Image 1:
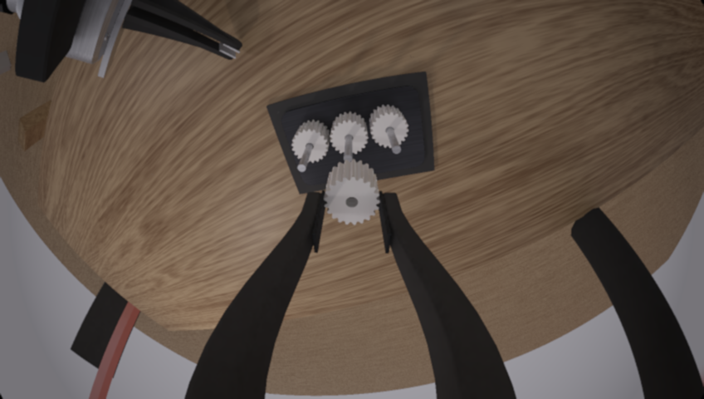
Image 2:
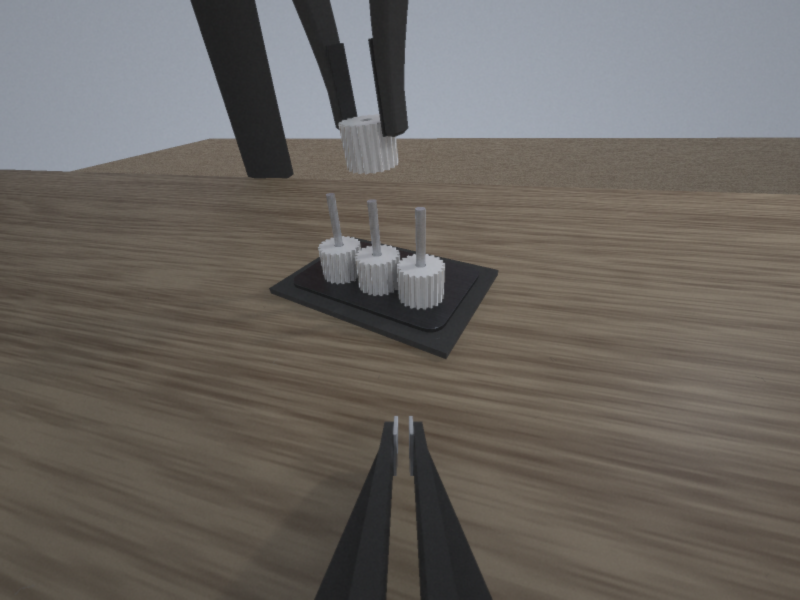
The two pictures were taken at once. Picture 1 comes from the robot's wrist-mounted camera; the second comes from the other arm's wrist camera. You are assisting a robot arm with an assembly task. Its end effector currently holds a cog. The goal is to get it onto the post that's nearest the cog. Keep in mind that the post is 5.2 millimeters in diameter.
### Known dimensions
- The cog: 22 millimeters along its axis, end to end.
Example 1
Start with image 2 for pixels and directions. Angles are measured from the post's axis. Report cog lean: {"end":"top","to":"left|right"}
{"end":"top","to":"left"}
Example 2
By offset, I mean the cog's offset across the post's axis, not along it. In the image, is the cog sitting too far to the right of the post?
Yes
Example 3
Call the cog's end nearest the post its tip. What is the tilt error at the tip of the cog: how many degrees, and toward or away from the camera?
4° away from the camera
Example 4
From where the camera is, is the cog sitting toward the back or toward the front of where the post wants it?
back
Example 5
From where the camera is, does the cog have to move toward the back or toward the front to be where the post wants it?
front
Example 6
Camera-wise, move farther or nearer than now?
Nearer
